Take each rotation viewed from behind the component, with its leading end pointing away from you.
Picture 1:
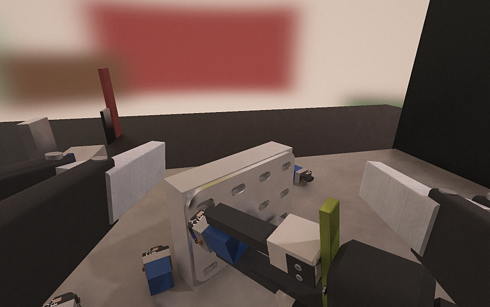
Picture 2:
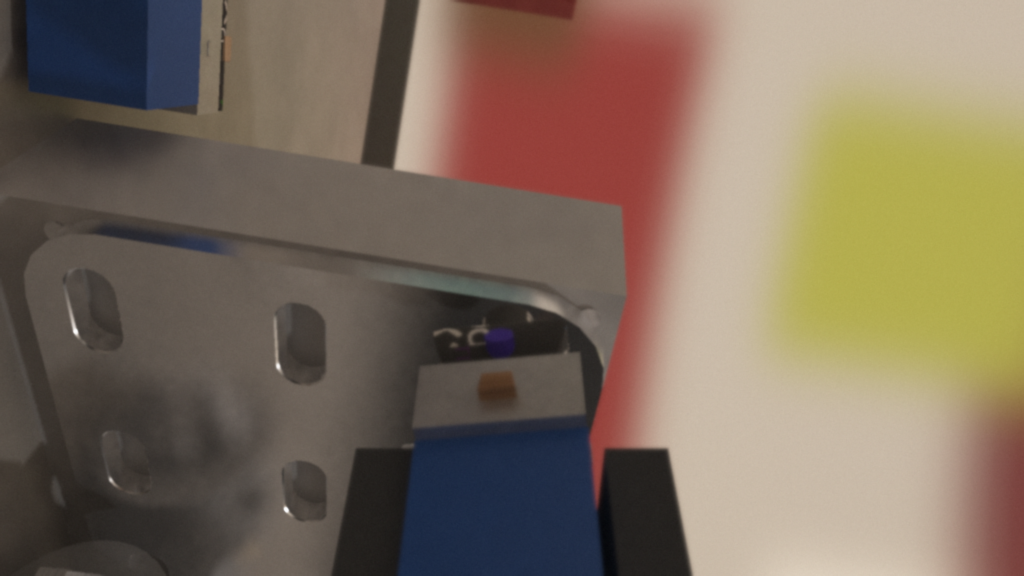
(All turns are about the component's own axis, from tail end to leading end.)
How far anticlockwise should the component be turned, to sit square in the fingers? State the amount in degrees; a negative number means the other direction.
-7
